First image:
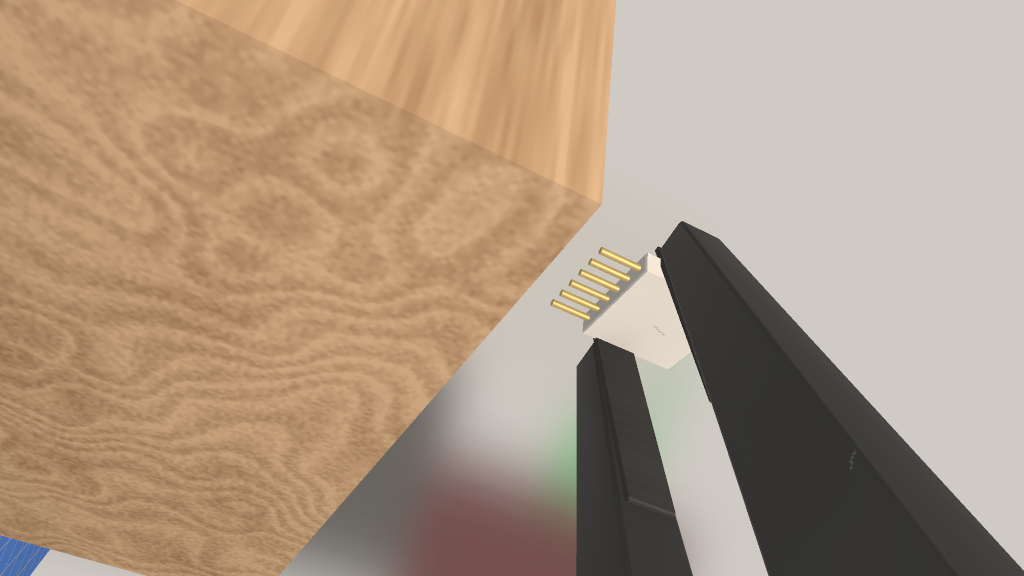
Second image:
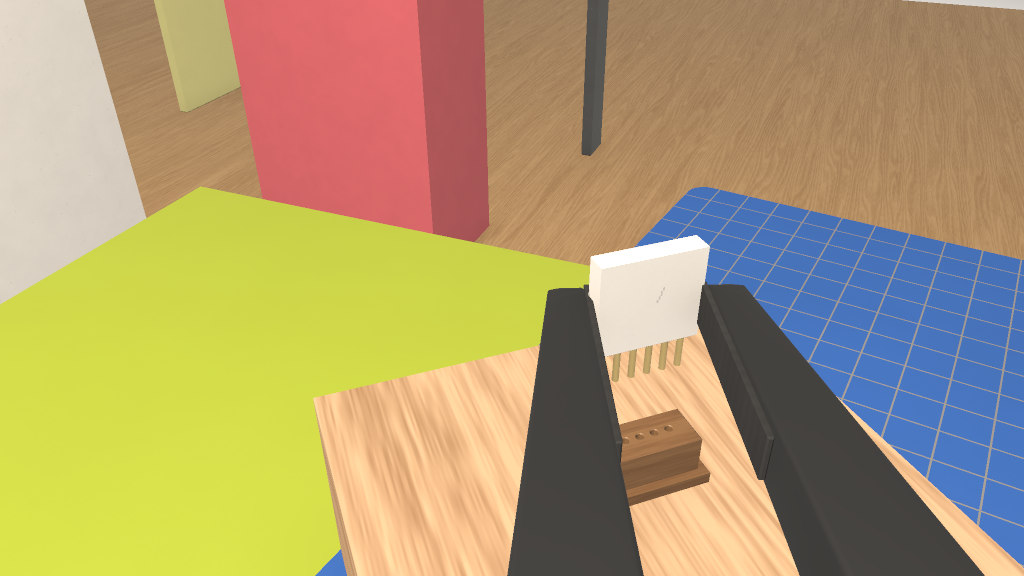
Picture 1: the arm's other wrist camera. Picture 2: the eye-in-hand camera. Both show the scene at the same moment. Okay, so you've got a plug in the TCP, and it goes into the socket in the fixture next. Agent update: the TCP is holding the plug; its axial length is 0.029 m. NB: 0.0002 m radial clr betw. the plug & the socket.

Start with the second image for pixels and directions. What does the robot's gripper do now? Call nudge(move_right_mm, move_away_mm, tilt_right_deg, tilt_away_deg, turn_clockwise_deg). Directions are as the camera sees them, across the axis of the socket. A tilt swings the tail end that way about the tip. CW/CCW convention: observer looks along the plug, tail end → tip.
nudge(0.1, -0.1, 0, 0, 0)

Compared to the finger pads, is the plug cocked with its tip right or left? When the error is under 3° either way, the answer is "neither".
neither

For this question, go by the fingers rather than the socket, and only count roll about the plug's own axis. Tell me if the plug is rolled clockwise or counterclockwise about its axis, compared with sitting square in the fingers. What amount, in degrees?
19° counterclockwise
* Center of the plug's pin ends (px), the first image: (575, 277)
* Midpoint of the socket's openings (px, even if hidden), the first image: (491, 240)
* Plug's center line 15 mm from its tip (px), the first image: (643, 307)
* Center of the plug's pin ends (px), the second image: (638, 373)
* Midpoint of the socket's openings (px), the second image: (632, 438)
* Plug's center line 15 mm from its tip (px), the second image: (644, 312)
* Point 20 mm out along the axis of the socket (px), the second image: (639, 364)
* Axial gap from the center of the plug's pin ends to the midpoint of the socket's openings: 17.5 mm
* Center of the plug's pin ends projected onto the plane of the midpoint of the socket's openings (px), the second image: (632, 438)
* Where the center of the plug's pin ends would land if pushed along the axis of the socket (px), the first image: (491, 240)
